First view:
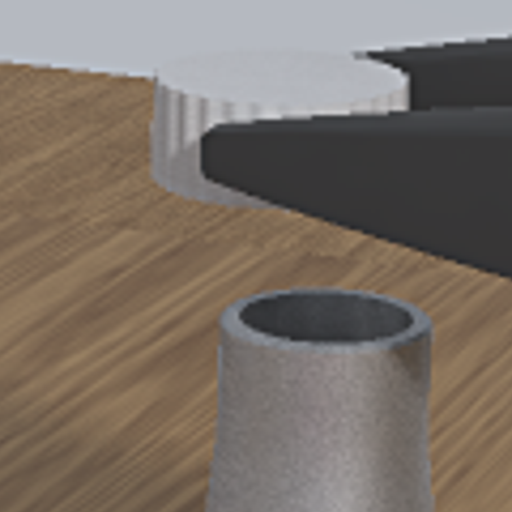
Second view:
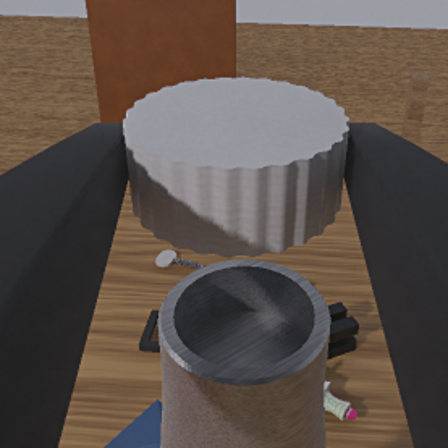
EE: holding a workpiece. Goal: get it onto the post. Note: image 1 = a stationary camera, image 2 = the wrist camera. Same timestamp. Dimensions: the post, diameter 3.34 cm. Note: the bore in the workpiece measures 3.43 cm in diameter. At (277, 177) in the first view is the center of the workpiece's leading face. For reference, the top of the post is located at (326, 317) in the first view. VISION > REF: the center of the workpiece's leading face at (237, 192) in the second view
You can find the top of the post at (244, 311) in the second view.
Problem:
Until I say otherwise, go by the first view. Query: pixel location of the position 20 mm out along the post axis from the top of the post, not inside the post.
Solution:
(330, 193)
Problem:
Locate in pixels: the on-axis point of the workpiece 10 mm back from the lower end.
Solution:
(279, 113)
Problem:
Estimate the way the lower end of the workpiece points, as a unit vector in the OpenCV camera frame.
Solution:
[-0.02, 0.94, 0.34]
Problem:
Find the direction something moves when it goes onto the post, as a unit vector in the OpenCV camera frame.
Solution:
[-0.02, 0.94, 0.34]
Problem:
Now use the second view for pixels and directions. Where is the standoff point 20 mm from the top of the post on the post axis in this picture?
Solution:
(245, 226)
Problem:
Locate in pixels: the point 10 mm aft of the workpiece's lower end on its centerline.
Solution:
(237, 145)
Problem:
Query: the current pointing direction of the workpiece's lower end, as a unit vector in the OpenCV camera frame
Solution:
[-0.02, 0.88, 0.47]
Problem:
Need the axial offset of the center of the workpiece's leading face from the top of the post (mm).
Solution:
22.1 mm
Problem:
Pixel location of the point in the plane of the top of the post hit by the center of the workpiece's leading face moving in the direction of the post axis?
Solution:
(237, 283)
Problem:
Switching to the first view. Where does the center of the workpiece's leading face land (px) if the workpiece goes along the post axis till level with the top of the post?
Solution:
(273, 314)
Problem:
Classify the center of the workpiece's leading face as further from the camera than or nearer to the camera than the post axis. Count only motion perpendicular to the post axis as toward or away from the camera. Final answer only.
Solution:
further
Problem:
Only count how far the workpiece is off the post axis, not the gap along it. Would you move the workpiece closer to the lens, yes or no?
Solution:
Yes
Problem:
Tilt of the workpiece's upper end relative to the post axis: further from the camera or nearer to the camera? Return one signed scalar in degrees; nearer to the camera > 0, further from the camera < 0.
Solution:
0
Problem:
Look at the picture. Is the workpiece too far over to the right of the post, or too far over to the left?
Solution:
left
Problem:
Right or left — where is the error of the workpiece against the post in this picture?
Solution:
Left
